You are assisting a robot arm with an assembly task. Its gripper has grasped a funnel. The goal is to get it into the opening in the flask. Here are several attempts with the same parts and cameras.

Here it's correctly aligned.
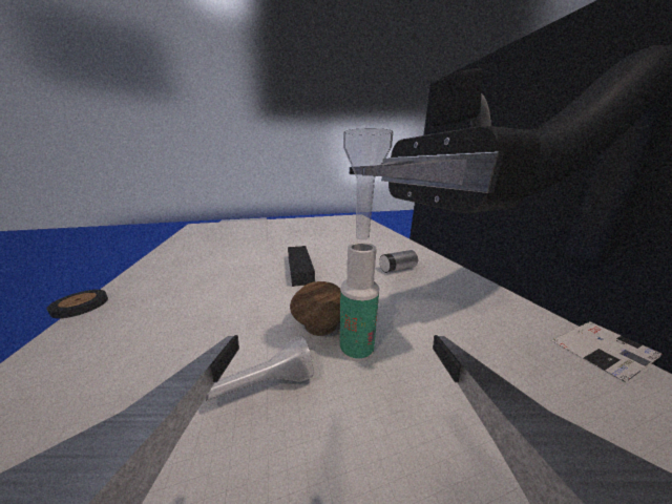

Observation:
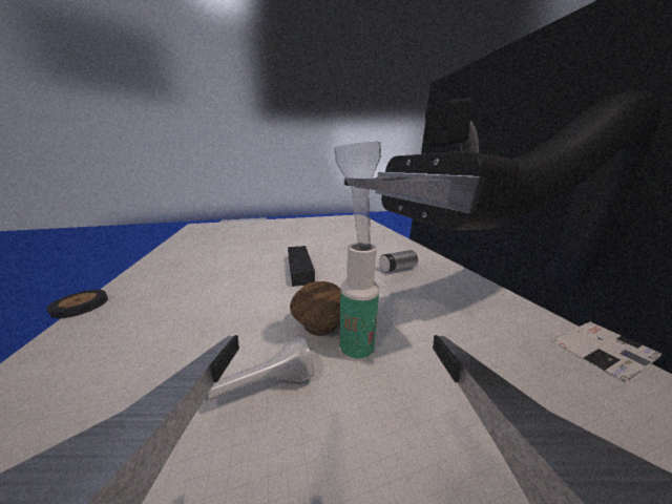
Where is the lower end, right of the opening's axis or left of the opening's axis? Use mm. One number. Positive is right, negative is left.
1.7

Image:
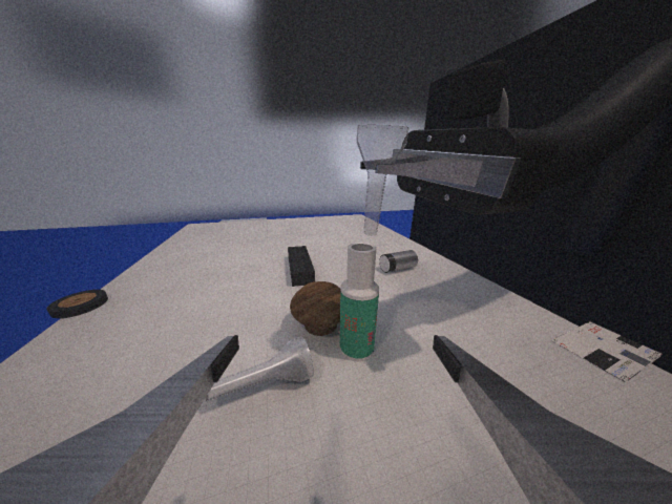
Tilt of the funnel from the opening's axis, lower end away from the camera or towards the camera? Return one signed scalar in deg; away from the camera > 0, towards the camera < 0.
5
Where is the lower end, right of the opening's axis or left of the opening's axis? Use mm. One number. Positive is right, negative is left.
6.2

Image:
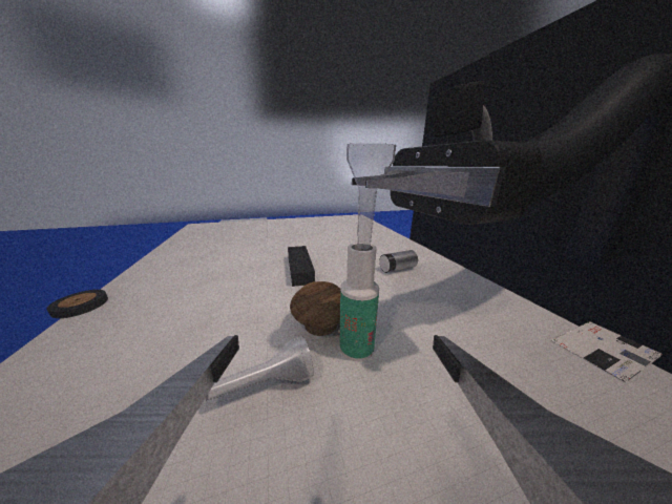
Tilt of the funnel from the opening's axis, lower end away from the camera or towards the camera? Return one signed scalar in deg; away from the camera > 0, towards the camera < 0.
2
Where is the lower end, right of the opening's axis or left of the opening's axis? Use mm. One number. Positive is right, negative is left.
1.4

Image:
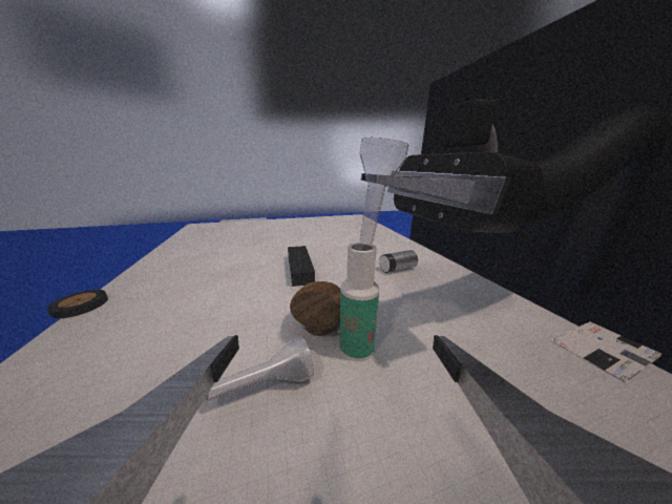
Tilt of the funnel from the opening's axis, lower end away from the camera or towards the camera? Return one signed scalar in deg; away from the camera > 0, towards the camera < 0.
-3
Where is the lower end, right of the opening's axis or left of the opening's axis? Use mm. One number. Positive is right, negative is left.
2.9

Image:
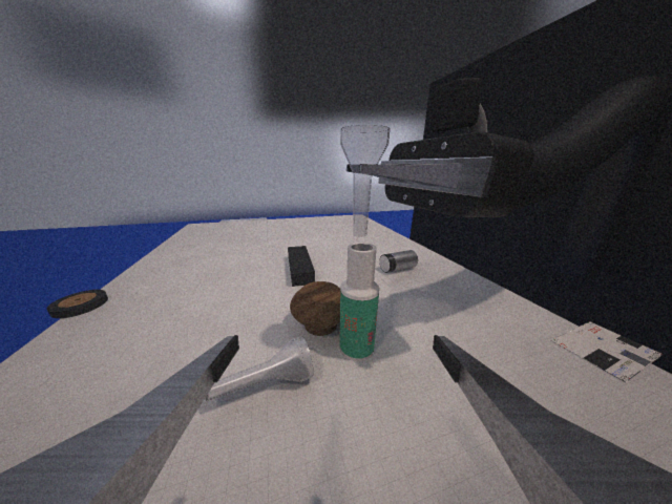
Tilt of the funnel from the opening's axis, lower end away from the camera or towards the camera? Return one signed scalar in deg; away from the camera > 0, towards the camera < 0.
0
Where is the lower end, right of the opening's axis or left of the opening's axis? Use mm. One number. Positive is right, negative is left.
-2.3
